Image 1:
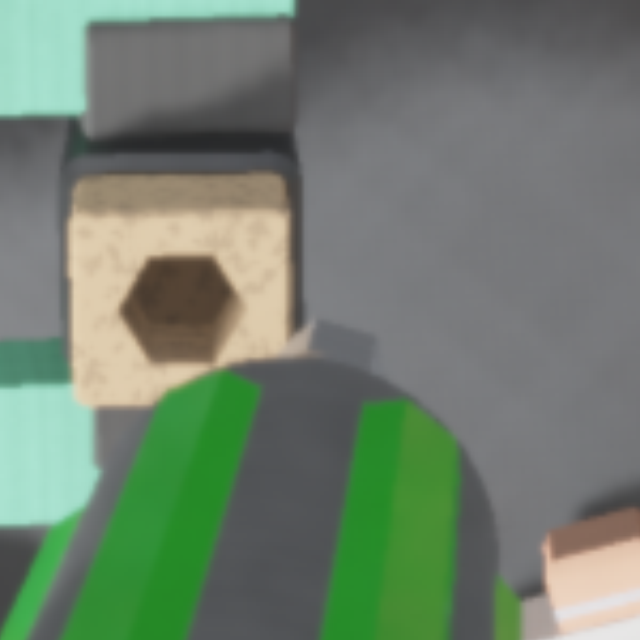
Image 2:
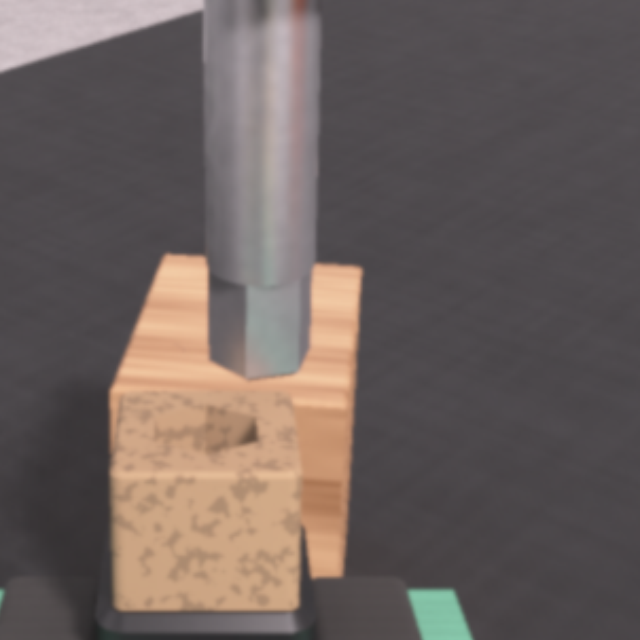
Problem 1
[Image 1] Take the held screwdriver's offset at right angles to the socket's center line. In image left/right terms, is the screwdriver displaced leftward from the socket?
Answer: No
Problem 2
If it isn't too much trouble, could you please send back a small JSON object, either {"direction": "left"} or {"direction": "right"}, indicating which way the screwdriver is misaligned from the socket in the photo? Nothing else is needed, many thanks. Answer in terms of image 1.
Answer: {"direction": "right"}
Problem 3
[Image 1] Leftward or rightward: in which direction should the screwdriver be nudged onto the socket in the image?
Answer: Leftward
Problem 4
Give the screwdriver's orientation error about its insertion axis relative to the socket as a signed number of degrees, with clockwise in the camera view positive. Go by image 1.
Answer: 16°
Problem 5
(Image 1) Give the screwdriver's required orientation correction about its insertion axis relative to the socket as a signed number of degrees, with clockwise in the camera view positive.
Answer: -16°
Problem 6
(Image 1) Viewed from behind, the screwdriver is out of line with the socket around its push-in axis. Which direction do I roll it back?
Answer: Counterclockwise
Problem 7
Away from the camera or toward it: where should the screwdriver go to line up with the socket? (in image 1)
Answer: Toward it
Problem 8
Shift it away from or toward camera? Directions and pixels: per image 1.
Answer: Toward
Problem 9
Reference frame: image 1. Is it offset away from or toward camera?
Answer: Away
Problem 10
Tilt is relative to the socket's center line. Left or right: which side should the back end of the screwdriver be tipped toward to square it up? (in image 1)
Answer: Right
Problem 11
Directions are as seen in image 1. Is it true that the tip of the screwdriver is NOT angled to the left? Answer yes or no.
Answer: yes
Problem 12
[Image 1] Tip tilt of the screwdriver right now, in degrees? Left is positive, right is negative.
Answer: -6°
